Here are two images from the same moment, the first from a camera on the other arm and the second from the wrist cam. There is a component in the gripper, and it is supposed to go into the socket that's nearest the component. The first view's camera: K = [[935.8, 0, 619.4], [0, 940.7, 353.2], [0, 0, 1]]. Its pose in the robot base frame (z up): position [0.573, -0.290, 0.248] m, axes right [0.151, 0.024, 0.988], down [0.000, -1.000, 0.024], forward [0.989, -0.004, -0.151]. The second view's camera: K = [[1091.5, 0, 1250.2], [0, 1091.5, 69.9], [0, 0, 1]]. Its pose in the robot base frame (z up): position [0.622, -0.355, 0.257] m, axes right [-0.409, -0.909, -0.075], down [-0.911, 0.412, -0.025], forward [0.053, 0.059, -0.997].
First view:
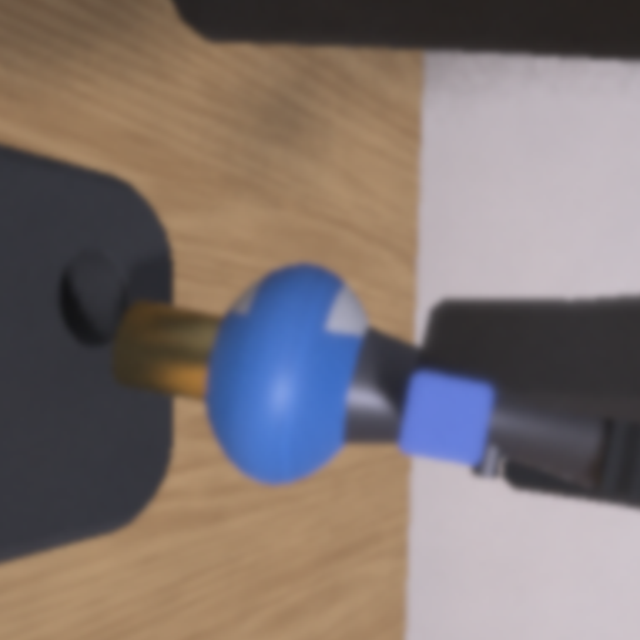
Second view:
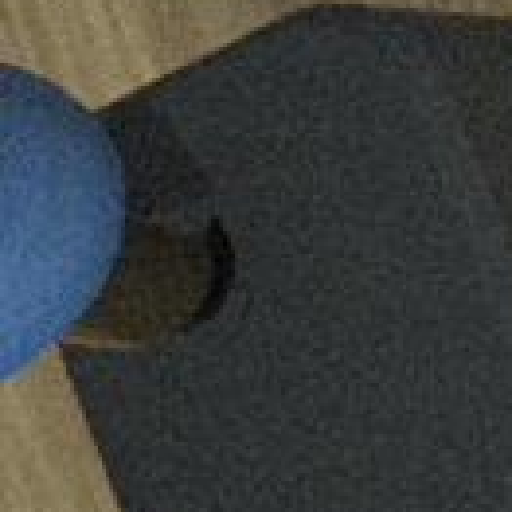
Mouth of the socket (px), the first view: [95, 298]
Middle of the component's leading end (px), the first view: [130, 342]
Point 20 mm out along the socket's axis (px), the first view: [328, 296]
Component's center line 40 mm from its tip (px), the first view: [626, 435]
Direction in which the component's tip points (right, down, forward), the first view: [-0.97, -0.19, -0.15]
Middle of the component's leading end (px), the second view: [153, 286]
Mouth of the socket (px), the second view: [174, 265]
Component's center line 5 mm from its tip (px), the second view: [60, 270]
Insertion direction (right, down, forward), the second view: [0.10, 0.01, 1.00]
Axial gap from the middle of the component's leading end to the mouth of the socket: 4.5 mm
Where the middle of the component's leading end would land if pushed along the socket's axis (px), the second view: [235, 273]
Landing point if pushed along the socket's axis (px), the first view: [77, 342]
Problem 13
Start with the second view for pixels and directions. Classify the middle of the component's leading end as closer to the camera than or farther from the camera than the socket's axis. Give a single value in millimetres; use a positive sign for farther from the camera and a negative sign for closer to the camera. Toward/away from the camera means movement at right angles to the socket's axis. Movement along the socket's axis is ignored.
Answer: -4.0
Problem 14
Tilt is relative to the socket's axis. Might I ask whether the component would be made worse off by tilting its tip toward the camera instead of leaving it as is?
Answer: No
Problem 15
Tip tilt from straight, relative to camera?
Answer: 7° away from the camera.
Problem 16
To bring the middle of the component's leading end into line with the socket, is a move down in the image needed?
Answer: No
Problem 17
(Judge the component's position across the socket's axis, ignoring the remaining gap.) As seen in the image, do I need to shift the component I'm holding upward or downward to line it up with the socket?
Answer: upward
